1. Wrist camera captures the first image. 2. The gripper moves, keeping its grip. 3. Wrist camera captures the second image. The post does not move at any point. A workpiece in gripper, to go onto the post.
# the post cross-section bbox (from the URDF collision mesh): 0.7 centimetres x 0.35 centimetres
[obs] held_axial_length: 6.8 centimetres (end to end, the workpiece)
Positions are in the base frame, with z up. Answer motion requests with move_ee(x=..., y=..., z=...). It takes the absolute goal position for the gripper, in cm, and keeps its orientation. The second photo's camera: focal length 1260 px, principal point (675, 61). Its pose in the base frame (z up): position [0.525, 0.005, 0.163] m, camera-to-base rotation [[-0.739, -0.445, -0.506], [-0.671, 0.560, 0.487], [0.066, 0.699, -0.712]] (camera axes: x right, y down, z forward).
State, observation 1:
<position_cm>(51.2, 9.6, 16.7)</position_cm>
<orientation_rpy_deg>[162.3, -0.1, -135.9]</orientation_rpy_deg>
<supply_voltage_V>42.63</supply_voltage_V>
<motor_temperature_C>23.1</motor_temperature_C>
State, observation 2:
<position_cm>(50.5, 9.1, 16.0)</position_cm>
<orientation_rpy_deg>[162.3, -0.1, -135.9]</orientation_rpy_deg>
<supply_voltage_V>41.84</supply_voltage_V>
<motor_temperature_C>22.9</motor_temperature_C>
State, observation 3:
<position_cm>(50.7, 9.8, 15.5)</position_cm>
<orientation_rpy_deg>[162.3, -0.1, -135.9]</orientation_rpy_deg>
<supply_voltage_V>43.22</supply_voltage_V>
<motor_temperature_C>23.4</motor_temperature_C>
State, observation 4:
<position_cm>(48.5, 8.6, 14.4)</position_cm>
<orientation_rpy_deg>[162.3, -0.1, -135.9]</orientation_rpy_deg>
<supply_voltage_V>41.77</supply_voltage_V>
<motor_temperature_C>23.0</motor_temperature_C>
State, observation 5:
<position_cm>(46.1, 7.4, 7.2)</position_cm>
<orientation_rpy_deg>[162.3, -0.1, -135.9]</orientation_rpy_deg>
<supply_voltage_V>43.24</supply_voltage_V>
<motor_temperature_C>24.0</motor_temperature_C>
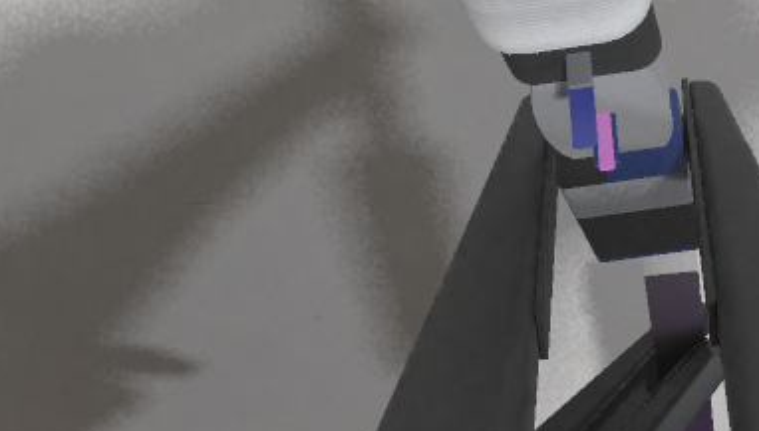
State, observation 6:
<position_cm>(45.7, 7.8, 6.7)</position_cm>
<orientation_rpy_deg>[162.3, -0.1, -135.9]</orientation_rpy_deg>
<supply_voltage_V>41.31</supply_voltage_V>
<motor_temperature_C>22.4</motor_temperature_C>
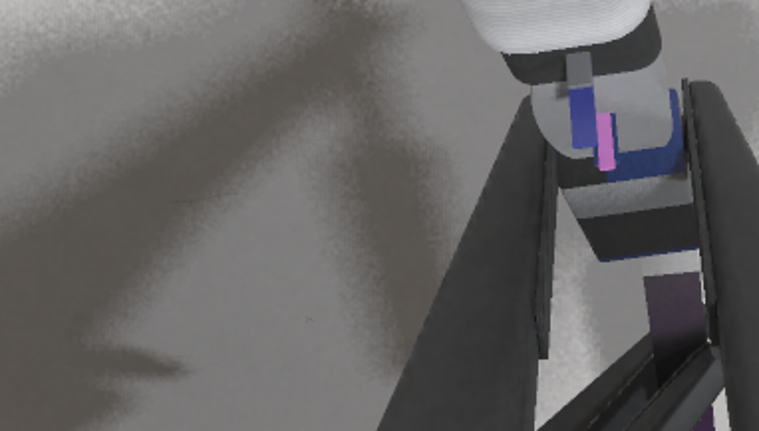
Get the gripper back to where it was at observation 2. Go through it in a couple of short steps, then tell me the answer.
Now at (45.7, 7.8, 6.7)
Move by (4.8, 1.3, 9.3)
x: 45.7 + 4.8 = 50.5
y: 7.8 + 1.3 = 9.1
z: 6.7 + 9.3 = 16.0
Final answer: move_ee(x=50.5, y=9.1, z=16.0)
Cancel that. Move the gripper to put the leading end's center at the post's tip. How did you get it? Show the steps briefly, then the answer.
Now at (45.7, 7.8, 6.7)
Move by (-0.7, 0.4, 0.1)
x: 45.7 - 0.7 = 45.0
y: 7.8 + 0.4 = 8.2
z: 6.7 + 0.1 = 6.8
Final answer: move_ee(x=45.0, y=8.2, z=6.8)
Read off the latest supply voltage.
41.31 V
